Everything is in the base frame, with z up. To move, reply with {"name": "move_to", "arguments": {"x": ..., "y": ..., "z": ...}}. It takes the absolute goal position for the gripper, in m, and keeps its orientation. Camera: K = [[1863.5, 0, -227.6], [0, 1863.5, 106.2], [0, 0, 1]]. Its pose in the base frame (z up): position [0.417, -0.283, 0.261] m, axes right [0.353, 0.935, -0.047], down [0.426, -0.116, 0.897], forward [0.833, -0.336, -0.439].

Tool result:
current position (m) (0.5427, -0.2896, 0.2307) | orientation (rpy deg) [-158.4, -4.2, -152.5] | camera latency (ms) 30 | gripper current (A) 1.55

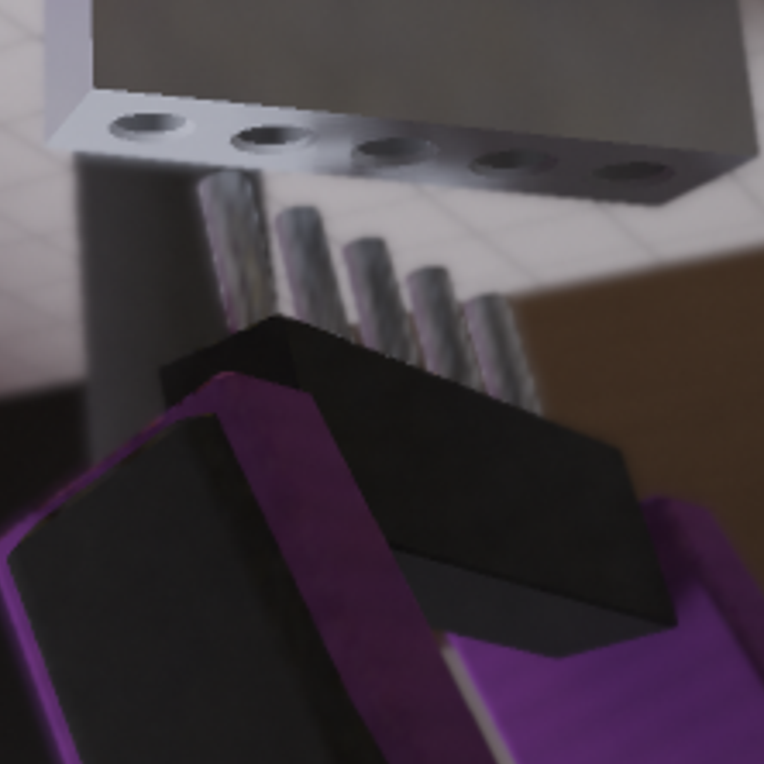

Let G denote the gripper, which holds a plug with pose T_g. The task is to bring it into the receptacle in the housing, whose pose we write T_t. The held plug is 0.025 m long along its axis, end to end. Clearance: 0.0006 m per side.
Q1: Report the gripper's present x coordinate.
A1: 0.5427 m
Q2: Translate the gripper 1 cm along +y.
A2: {"name": "move_to", "arguments": {"x": 0.5427, "y": -0.2796, "z": 0.2307}}
